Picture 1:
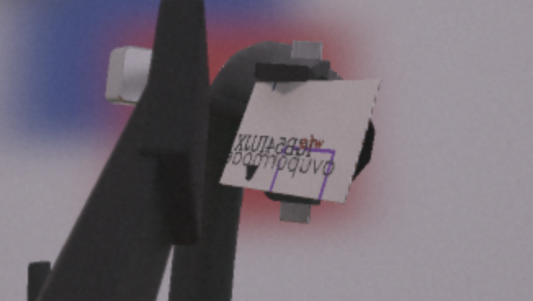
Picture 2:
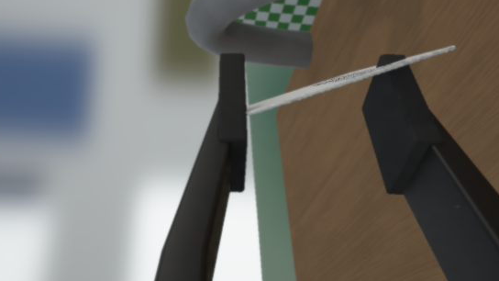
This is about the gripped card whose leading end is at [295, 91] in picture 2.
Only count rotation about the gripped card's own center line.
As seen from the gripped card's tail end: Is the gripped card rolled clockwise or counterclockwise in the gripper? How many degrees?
counterclockwise, 18.4°
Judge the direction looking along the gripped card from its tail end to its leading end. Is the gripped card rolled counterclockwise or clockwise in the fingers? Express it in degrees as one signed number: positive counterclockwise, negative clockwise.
18.4
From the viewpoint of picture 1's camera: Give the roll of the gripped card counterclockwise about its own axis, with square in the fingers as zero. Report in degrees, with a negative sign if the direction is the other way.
-18.4
